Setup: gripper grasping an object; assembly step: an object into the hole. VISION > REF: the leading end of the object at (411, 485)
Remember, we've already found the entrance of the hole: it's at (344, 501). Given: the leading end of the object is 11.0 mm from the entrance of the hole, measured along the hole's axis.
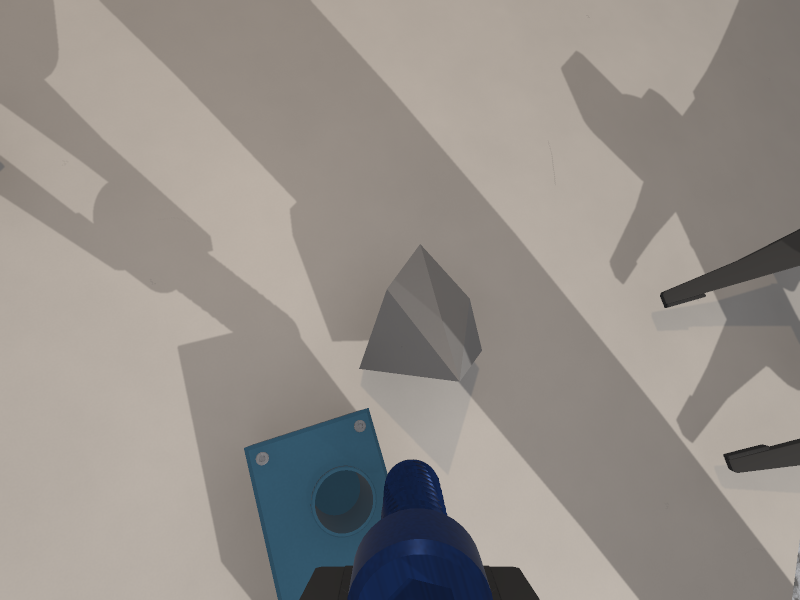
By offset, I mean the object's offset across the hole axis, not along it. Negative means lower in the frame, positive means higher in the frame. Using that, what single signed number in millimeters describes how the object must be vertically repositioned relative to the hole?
-6 mm

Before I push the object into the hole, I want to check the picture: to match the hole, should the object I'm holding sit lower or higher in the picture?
lower

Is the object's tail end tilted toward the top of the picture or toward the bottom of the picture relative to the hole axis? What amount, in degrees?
Down, 16.3 deg

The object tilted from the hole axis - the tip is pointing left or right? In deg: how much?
Right, 12.4 deg
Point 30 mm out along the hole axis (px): (355, 517)
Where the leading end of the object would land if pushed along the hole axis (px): (404, 482)
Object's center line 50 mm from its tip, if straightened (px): (463, 511)
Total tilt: 20.7 deg
